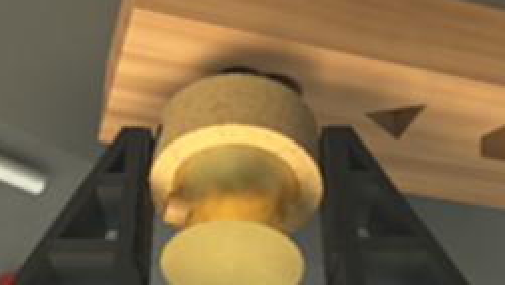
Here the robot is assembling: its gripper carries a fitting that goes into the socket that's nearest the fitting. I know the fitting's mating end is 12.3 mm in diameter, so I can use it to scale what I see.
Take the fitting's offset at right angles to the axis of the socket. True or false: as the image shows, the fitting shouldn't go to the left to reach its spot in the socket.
True
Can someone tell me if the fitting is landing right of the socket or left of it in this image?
It's landing left of it.
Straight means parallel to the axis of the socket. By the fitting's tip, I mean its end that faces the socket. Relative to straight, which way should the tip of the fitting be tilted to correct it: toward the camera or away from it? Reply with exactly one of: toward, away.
toward
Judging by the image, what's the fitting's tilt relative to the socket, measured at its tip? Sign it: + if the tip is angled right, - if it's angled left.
2°
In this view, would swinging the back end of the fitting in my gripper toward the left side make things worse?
Yes
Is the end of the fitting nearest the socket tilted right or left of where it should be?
right
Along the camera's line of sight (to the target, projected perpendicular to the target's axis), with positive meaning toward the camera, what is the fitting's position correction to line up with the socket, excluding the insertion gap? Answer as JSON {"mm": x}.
{"mm": -6.2}
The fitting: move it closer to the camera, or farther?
Farther
